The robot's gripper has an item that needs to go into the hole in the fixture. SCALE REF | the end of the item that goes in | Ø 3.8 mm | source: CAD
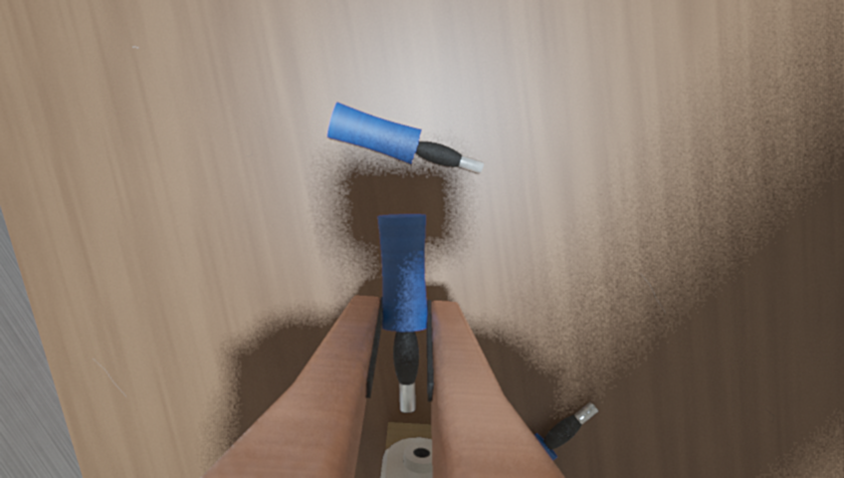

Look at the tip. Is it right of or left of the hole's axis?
left
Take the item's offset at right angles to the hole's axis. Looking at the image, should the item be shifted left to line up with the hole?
No
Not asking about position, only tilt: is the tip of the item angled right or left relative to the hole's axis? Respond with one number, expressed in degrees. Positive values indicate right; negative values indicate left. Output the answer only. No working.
6
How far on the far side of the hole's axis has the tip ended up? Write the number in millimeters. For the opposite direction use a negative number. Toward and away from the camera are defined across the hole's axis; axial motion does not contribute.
0.2
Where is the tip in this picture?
(407, 408)
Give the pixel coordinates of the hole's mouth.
(421, 452)
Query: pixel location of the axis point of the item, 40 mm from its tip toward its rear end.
(402, 248)
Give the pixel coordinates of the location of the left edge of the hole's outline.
(412, 452)
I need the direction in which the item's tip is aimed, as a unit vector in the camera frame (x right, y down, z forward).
[0.02, 0.99, 0.17]
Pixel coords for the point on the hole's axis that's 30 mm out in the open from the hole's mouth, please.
(430, 338)
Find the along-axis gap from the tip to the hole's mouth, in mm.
11.4 mm
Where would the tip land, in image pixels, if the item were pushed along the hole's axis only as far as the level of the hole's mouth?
(404, 450)
